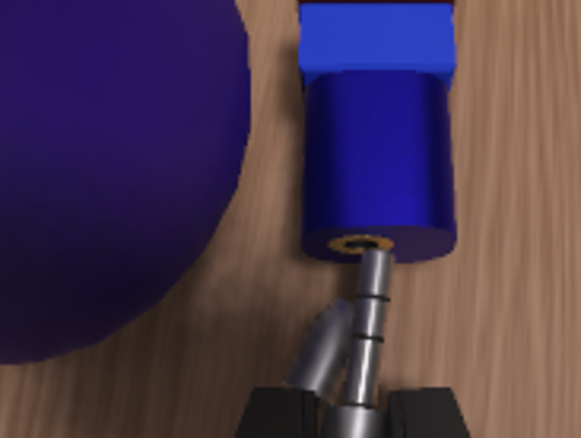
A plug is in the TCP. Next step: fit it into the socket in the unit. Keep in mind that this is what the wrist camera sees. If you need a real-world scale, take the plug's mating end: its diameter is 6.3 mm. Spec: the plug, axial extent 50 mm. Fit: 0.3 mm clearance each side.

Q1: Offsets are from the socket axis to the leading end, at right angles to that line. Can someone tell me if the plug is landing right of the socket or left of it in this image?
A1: It's landing right of it.
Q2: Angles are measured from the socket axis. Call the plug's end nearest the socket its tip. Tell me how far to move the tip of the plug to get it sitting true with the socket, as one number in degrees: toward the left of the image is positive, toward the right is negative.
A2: 8°
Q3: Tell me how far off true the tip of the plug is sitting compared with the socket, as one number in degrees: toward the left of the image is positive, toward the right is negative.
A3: -8°
